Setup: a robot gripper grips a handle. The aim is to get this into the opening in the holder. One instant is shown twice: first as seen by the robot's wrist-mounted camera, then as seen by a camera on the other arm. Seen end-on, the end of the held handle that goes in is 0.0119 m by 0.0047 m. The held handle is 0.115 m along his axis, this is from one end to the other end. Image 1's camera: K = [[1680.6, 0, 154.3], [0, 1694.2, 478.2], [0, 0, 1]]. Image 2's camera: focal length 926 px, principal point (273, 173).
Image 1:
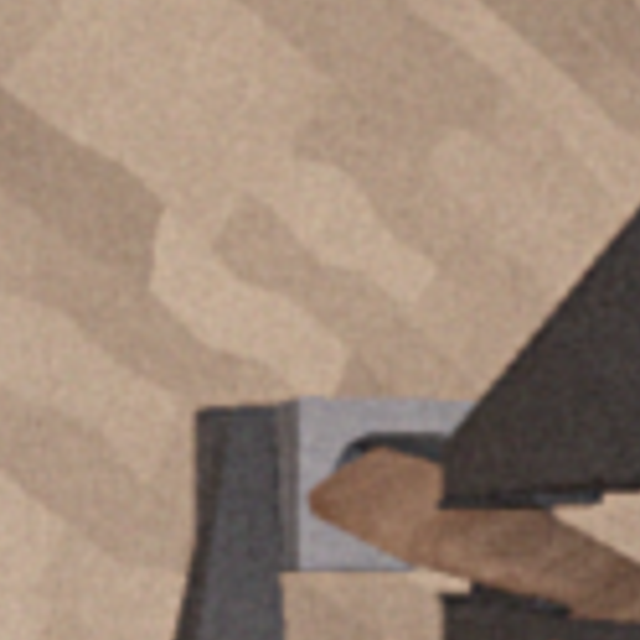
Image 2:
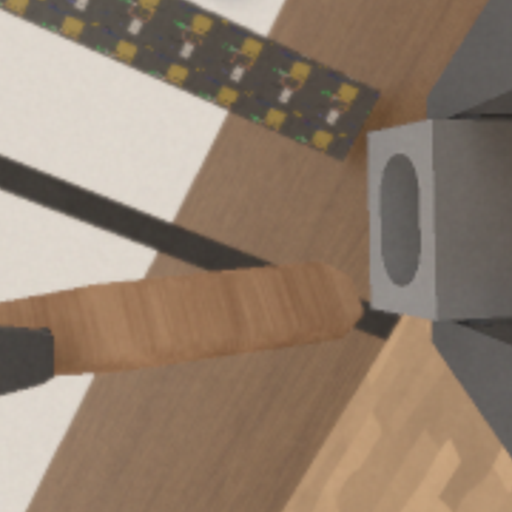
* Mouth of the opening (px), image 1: (409, 483)
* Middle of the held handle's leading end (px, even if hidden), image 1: (344, 481)
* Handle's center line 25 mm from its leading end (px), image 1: (412, 507)
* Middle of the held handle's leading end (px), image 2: (352, 296)
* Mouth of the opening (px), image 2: (399, 219)
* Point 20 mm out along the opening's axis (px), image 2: (272, 221)
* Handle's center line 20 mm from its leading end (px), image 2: (226, 312)
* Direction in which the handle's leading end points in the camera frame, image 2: [0.89, -0.04, 0.46]
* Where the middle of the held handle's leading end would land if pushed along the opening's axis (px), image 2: (401, 294)
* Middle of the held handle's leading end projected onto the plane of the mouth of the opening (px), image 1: (323, 482)
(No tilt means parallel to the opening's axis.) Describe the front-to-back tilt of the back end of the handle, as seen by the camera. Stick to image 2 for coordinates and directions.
Leaning toward the camera
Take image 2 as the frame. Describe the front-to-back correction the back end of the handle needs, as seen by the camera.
Leaning away from the camera
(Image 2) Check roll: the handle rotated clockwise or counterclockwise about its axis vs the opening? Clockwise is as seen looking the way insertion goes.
Counterclockwise
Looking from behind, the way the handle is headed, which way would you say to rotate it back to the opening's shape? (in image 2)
Clockwise.
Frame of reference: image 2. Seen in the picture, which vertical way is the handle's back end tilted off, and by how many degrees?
Down, 4°
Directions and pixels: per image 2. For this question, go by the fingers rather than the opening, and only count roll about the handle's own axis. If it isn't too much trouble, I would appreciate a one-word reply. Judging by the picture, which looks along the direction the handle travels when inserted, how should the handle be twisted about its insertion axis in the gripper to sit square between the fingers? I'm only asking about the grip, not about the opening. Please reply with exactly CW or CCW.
CW
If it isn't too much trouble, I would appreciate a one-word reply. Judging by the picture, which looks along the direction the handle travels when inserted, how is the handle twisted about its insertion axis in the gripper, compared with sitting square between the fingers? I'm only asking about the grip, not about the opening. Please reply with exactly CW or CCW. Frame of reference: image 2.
CCW
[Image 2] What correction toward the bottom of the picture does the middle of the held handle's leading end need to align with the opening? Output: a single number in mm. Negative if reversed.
-11.0
